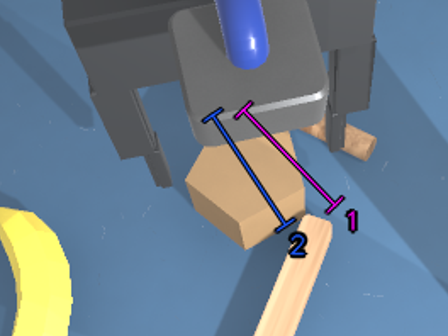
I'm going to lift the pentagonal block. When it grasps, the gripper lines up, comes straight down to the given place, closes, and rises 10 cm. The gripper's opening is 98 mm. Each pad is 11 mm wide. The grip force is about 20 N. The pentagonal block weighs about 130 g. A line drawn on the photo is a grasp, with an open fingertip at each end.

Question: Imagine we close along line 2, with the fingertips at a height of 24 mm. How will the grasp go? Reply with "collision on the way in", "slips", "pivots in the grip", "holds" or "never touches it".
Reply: holds
